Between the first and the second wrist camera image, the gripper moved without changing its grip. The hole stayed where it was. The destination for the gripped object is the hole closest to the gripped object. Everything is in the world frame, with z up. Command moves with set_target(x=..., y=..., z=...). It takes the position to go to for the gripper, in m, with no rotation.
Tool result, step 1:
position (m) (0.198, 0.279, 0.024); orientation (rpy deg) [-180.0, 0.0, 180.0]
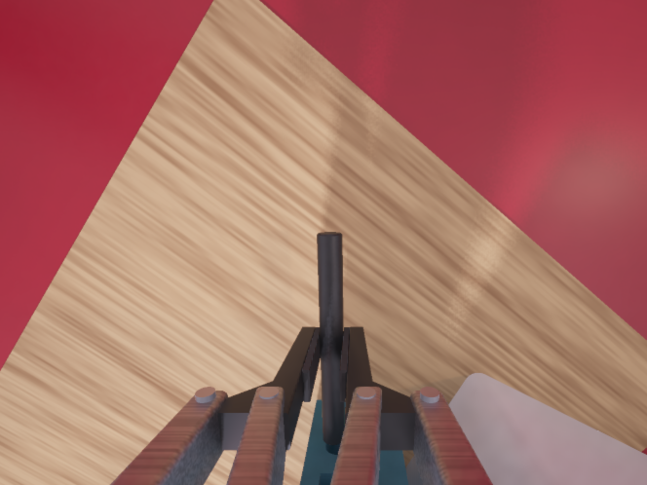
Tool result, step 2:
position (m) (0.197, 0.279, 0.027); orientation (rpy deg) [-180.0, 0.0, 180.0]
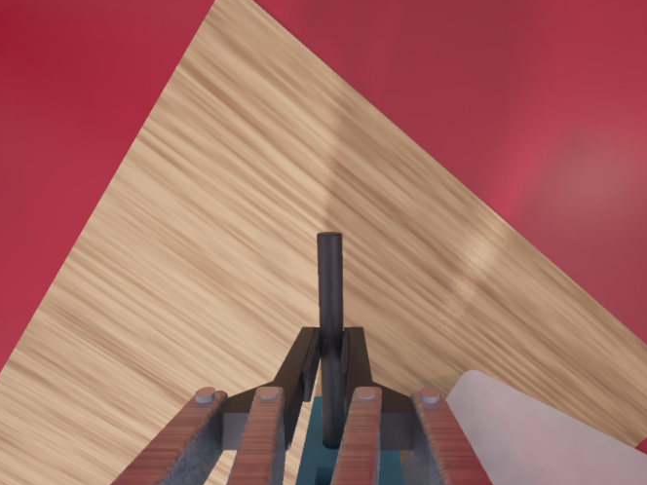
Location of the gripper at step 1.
(0.198, 0.279, 0.024)
